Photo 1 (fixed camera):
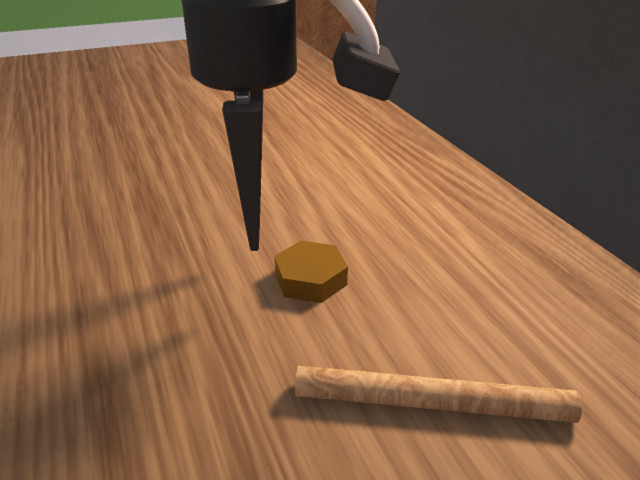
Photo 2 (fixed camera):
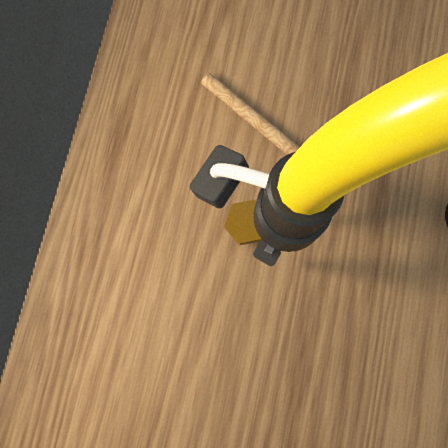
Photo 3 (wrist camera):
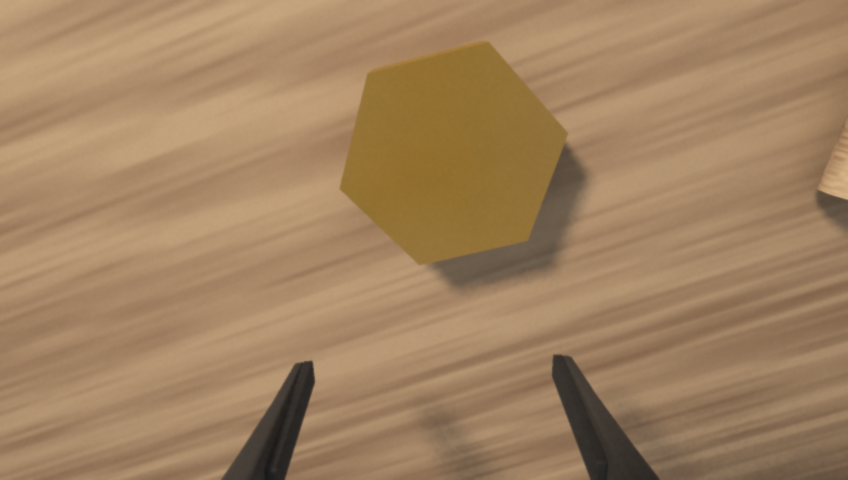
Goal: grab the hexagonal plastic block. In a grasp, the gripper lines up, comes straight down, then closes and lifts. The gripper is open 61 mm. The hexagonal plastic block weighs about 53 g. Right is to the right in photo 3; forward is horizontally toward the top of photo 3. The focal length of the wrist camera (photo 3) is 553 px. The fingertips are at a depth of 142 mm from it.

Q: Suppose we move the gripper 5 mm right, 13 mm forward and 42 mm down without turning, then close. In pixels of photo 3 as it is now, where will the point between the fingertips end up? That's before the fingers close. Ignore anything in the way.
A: [445, 259]

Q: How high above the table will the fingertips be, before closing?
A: 11 mm

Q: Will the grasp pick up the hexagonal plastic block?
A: No.
